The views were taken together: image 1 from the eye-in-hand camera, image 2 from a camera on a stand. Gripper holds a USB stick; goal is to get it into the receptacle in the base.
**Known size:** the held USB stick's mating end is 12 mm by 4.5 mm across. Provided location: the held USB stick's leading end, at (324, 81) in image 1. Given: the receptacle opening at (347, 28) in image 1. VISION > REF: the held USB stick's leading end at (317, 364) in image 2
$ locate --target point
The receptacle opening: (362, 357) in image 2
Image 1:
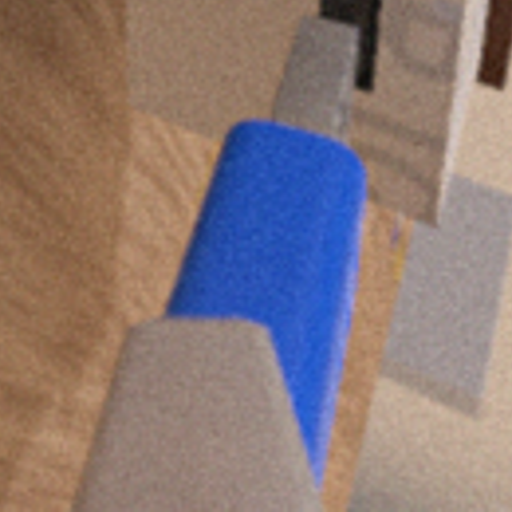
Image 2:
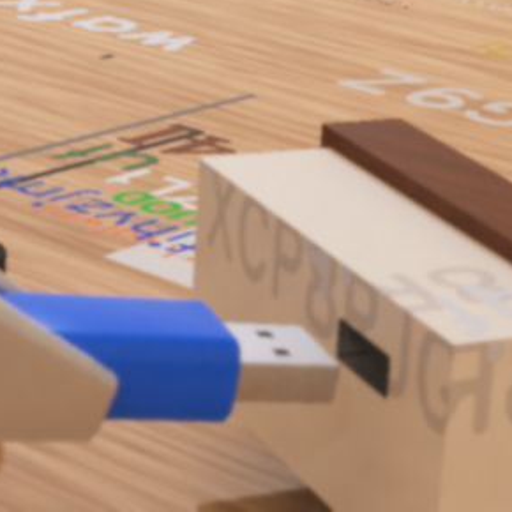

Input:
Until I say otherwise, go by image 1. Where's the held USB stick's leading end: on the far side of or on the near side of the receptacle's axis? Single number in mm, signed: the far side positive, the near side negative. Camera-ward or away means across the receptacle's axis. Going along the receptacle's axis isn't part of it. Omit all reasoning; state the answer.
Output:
0
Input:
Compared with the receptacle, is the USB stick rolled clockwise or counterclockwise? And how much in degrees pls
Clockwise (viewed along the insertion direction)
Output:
0 deg
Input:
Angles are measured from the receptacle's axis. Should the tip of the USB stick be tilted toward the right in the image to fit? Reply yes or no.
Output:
yes
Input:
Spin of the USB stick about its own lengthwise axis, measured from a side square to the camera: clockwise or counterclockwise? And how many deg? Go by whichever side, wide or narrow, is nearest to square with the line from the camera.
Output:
Counterclockwise, 7 deg
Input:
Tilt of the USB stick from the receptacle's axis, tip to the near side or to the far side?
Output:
Far side
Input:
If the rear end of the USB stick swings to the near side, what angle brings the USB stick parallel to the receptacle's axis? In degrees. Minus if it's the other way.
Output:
-6
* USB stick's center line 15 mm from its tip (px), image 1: (281, 251)
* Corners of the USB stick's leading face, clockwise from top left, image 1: (301, 11), (360, 25), (347, 149), (291, 134)
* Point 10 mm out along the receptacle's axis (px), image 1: (307, 126)
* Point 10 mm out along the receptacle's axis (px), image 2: (281, 367)
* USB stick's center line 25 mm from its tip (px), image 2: (99, 356)
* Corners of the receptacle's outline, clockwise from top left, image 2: (338, 315), (391, 356), (387, 400), (335, 357)
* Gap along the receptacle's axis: 6 mm
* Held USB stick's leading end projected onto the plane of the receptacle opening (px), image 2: (362, 358)
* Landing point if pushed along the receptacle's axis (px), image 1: (346, 28)
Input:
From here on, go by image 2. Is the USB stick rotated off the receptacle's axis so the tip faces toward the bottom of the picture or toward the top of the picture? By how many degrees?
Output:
Down, 8 deg
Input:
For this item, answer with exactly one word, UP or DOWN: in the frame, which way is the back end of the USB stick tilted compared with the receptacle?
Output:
UP
